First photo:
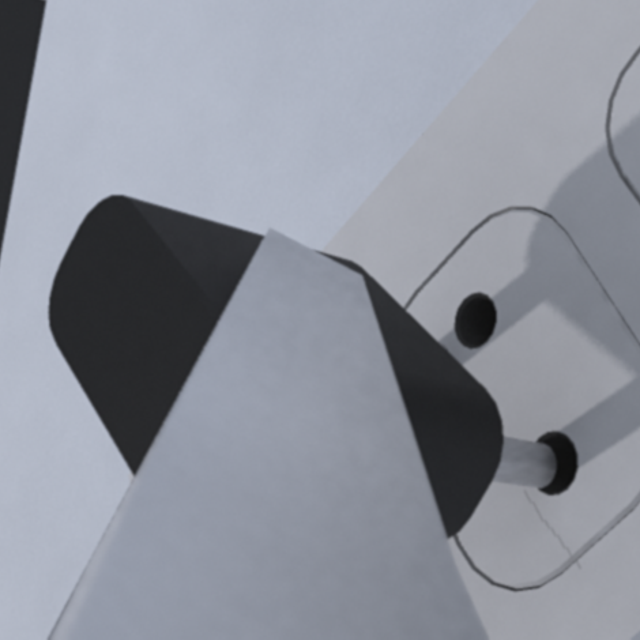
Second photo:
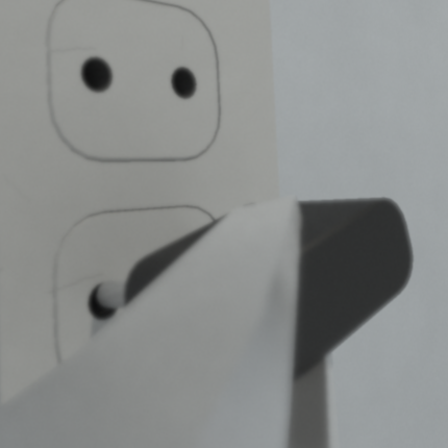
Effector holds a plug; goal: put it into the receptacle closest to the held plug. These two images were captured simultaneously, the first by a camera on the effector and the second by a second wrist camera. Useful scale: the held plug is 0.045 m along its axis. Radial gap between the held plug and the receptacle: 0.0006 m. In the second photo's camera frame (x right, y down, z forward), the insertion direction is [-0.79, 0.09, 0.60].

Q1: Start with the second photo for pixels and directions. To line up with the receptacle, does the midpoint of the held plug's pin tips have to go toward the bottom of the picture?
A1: Yes
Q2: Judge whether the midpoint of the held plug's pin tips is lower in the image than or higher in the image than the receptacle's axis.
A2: Higher
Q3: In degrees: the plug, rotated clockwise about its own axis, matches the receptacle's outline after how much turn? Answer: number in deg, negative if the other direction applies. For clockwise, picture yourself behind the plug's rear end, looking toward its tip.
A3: 17
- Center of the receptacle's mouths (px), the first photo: (512, 388)
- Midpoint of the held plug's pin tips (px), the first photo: (487, 411)
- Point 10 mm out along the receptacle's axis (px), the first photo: (447, 373)
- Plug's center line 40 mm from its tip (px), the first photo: (180, 349)
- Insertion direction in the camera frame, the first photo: [0.72, 0.28, 0.64]
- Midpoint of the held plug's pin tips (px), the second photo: (150, 270)
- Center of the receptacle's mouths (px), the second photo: (150, 292)
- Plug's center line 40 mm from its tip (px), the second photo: (324, 276)
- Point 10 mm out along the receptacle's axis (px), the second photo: (187, 295)
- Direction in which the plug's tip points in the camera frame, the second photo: [-0.79, 0.09, 0.60]
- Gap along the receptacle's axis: 0.2 mm
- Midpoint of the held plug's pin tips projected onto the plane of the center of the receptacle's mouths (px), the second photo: (150, 270)
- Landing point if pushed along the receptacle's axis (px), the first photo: (488, 411)
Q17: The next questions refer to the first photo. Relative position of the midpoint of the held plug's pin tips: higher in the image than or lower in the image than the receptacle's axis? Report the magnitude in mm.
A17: Lower, 2.9 mm
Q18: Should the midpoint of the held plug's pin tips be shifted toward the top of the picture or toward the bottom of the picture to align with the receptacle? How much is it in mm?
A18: Up, 2.9 mm
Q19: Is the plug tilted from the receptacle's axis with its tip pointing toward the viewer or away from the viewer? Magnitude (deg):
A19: 0°
